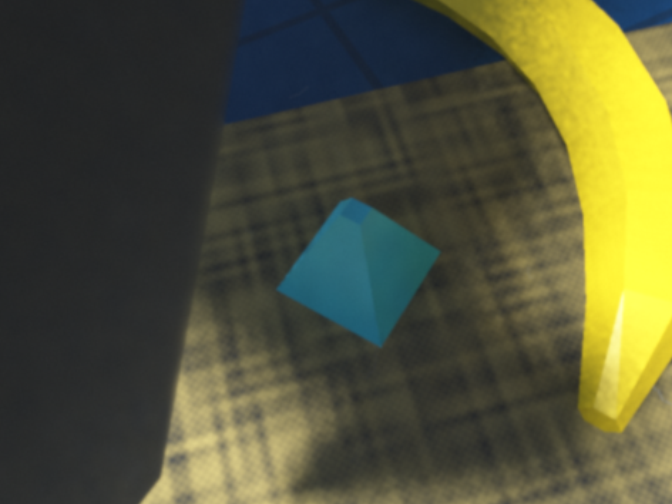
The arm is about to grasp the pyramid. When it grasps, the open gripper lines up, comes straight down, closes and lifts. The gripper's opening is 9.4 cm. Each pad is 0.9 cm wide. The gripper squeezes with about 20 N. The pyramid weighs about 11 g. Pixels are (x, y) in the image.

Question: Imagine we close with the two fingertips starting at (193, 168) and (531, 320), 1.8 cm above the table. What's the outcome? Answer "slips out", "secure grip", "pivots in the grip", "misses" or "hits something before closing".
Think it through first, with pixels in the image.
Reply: Way in: clear.
The fingers overlap it by 1.2 cm from their tips.
Width at the pads: 1.5 cm
Once gripped, the pads press on it about 25° from head-on.
Weight: about 11 g
Center of mass: (358, 254), 0.2 cm horizontally from the middle of where it's gripped
The pads can hold that.
Answer: secure grip
